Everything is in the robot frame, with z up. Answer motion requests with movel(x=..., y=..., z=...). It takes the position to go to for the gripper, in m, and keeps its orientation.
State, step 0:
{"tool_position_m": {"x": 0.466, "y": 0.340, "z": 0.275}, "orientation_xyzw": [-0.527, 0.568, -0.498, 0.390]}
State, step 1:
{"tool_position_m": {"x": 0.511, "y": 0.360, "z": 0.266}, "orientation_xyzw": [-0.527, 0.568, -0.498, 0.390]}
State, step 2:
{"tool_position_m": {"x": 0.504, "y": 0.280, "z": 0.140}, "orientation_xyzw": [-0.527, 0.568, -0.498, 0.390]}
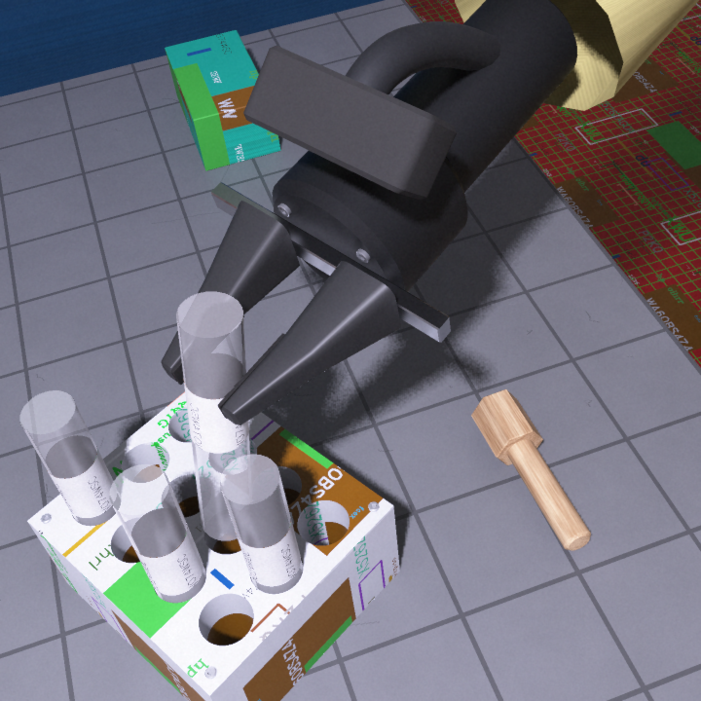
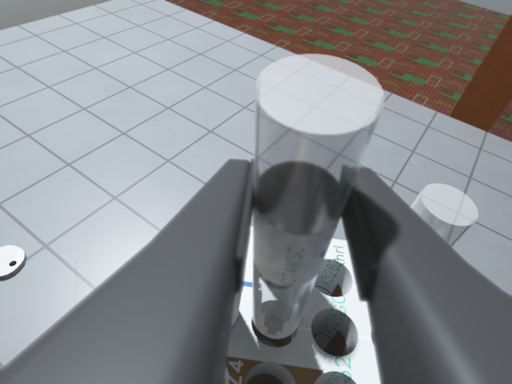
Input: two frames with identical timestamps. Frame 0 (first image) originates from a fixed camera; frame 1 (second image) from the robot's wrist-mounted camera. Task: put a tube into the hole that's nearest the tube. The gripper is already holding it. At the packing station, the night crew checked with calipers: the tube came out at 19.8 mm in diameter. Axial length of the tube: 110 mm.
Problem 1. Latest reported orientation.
[-0.527, 0.568, -0.498, 0.390]
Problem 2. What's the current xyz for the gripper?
{"x": 0.504, "y": 0.280, "z": 0.140}
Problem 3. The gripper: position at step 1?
{"x": 0.511, "y": 0.360, "z": 0.266}
